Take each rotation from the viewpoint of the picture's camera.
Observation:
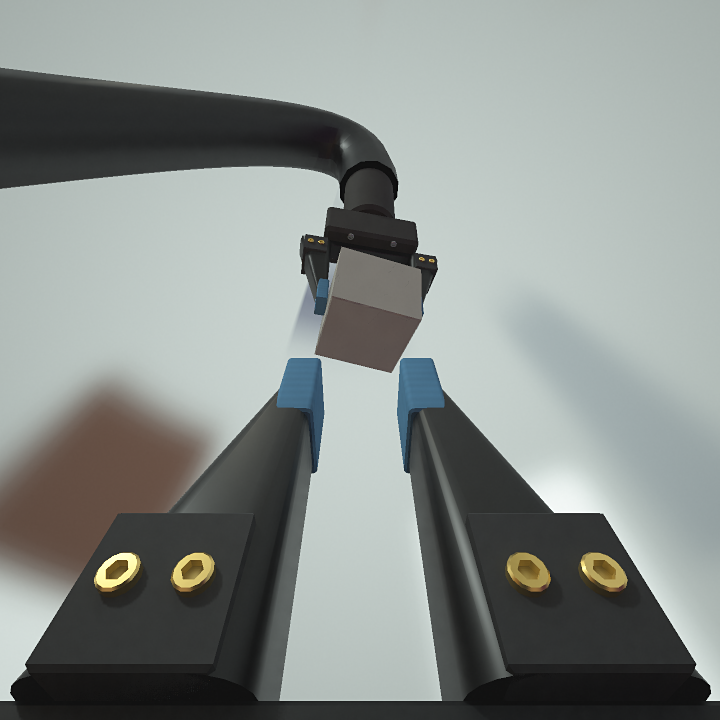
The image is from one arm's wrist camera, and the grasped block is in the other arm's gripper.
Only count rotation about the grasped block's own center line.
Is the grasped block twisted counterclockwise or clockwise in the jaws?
clockwise
